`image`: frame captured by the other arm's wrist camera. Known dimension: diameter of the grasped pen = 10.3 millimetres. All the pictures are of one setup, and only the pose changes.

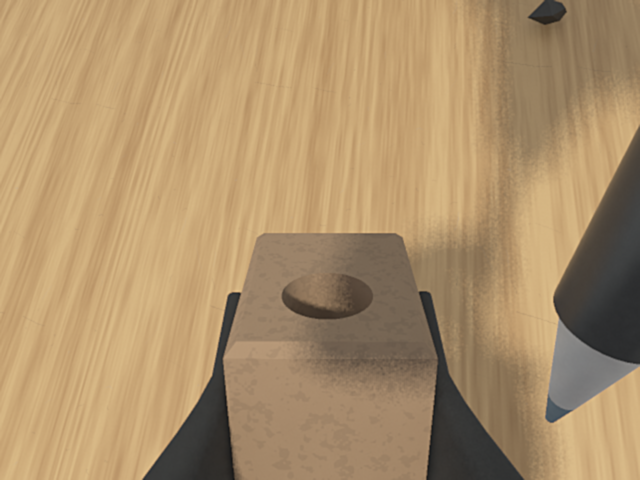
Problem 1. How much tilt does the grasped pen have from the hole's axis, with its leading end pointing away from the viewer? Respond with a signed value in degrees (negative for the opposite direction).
12
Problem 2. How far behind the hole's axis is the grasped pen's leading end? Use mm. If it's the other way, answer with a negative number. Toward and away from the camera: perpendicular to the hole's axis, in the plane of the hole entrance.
-20.6
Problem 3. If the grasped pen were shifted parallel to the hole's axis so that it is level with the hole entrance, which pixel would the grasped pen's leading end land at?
(549, 420)

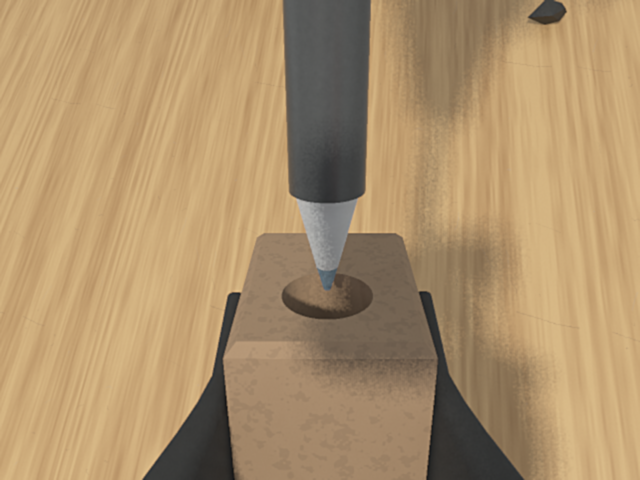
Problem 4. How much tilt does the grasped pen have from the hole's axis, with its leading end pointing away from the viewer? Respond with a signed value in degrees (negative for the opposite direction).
0
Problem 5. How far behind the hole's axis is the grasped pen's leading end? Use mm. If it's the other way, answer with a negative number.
0.0
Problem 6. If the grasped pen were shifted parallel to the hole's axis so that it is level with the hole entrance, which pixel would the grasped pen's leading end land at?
(327, 294)

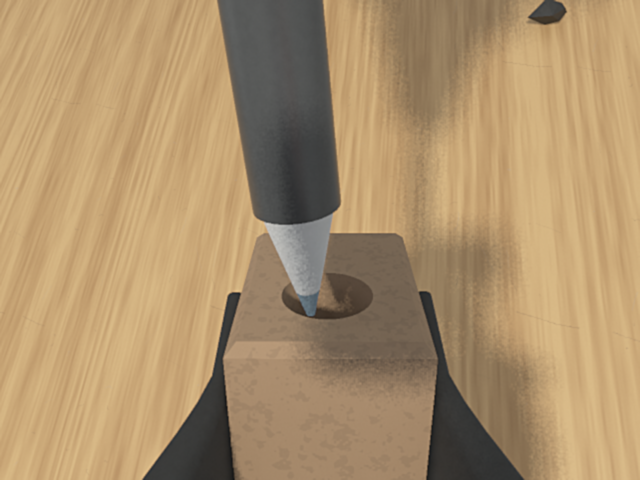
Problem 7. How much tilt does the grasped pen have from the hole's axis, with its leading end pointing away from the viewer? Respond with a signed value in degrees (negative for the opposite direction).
2
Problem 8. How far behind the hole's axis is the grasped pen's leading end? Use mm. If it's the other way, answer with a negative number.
-9.5
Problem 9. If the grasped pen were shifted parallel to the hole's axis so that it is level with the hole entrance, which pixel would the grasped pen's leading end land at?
(311, 331)

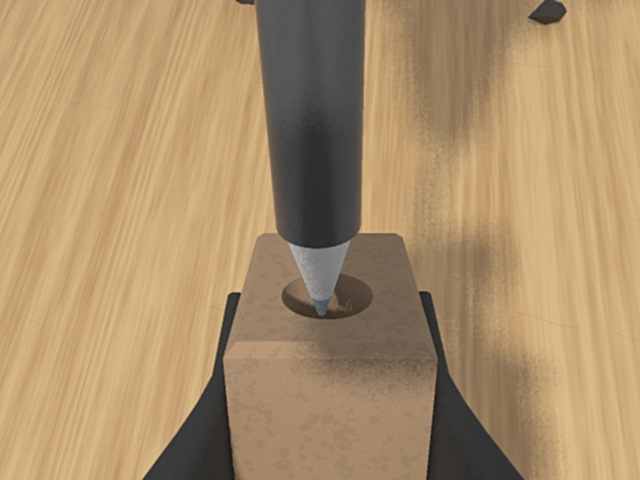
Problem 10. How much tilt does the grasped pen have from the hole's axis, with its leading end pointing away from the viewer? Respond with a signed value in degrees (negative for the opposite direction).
12
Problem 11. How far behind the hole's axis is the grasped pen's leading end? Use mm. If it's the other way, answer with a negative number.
-5.3
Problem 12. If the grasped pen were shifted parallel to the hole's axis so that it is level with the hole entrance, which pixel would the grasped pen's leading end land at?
(321, 314)

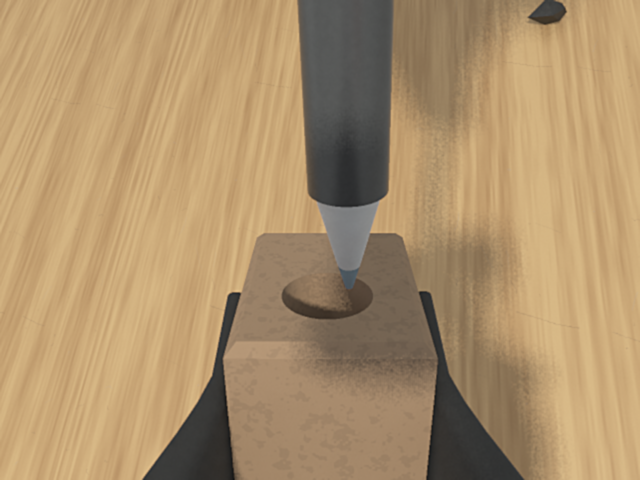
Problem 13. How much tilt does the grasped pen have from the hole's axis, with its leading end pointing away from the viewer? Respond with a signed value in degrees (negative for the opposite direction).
6
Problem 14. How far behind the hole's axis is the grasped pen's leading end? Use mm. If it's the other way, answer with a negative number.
-2.0
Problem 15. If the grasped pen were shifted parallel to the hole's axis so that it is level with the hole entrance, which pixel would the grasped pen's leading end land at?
(348, 302)

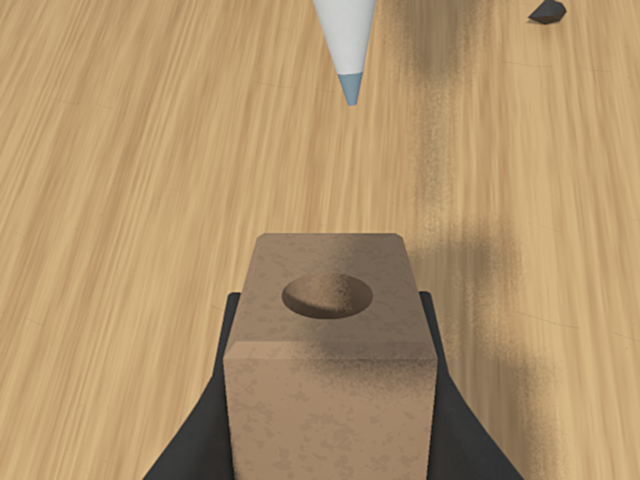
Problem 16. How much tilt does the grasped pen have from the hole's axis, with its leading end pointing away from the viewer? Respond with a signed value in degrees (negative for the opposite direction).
-1
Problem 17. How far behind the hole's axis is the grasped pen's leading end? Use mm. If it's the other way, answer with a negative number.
-3.0
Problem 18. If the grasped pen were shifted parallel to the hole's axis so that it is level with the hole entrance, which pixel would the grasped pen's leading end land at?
(348, 305)

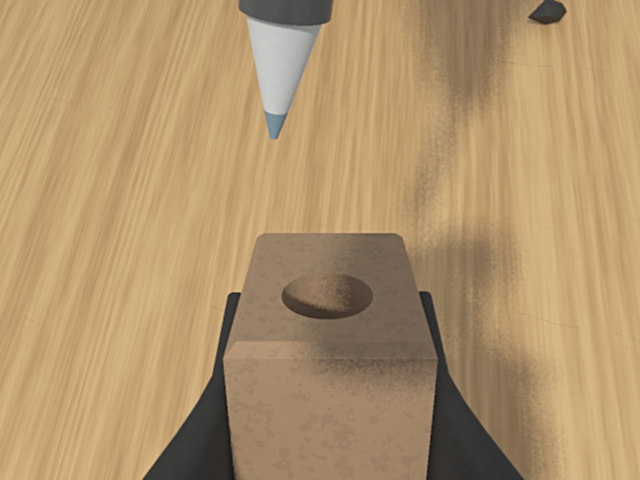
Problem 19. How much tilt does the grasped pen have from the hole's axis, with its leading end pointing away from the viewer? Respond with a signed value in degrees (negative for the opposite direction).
11
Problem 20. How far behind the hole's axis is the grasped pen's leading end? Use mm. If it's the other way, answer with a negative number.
-0.8
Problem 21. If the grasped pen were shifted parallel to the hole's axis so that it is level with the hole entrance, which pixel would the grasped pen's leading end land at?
(280, 298)
